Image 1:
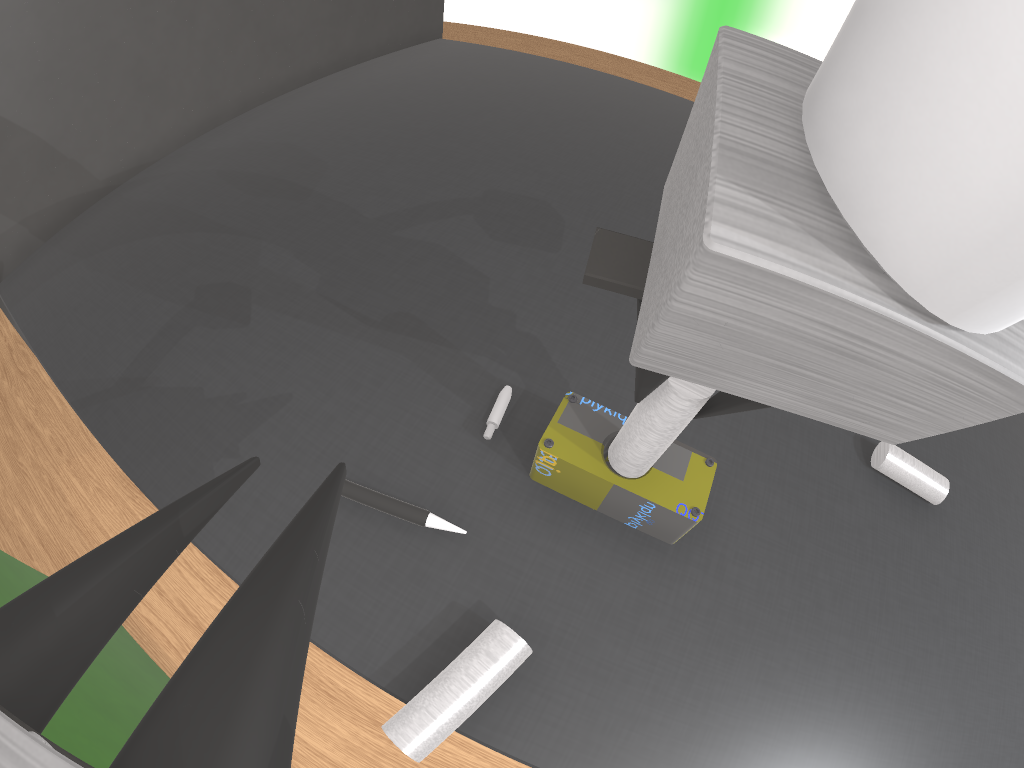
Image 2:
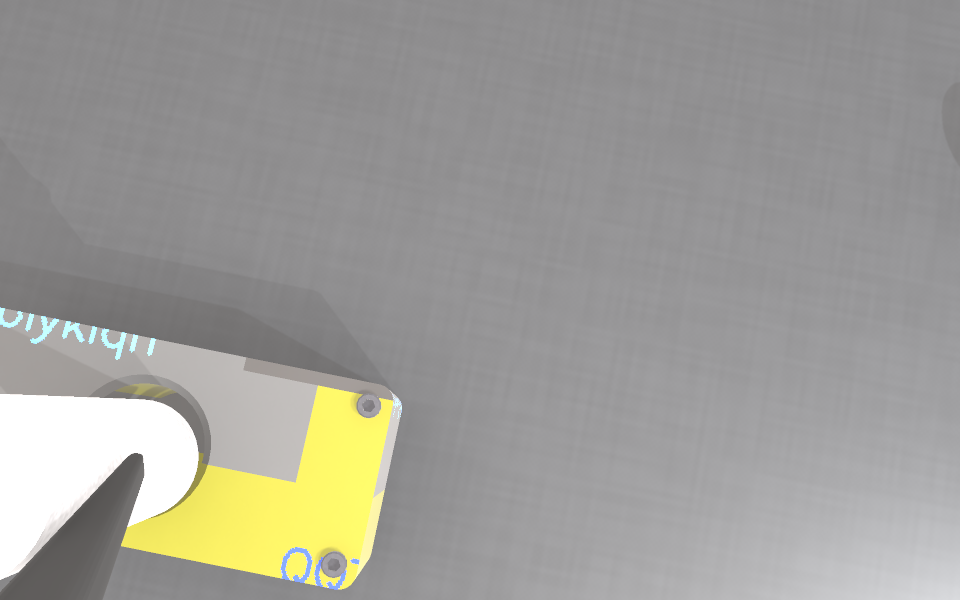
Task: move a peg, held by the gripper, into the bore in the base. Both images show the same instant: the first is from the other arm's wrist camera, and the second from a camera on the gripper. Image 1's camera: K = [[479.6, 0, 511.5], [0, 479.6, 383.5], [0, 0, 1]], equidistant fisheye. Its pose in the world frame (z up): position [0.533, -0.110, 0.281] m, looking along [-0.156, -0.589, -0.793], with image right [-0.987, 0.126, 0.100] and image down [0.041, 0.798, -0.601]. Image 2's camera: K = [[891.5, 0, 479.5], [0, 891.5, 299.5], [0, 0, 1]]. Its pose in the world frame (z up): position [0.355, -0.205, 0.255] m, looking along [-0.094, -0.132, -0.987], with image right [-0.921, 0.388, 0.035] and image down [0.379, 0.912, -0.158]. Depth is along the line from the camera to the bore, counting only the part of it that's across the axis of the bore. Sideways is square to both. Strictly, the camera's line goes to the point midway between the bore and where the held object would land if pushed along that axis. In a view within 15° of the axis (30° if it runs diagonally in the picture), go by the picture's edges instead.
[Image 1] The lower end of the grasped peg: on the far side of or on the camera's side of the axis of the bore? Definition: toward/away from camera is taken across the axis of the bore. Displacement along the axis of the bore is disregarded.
camera's side
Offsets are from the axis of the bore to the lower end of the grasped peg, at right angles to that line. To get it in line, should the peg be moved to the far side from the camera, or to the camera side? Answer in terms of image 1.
To the far side from the camera, 2.4 mm.
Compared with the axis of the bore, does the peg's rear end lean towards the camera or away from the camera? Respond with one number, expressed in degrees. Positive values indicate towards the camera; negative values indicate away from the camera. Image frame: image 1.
1
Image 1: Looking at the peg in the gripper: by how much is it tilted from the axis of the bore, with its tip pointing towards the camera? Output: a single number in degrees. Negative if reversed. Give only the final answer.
-1
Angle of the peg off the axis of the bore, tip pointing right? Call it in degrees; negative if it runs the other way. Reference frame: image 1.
-3
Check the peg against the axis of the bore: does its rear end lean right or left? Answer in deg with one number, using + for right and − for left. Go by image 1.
3
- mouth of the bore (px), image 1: [628, 454]
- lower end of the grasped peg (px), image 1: [629, 457]
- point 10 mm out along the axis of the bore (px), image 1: [633, 446]
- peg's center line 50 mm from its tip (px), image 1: [662, 414]
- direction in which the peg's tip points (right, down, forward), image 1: [-0.13, 0.56, 0.82]
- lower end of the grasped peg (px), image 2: [138, 458]
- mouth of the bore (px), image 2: [138, 446]
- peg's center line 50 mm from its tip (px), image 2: [53, 473]
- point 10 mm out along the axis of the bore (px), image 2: [122, 446]
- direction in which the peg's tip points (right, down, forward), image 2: [-0.08, 0.12, 0.99]
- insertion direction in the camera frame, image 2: [-0.04, 0.16, 0.99]
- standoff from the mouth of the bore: 1.8 mm
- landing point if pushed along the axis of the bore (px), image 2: [141, 458]
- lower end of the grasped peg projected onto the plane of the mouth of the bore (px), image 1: [628, 458]
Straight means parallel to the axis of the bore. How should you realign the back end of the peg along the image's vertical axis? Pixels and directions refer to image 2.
Tilt it up
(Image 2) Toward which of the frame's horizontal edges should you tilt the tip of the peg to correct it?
Toward the bottom edge
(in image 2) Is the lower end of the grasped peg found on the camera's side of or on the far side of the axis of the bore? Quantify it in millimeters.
camera's side, 0.7 mm
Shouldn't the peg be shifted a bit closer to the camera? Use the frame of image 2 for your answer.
No
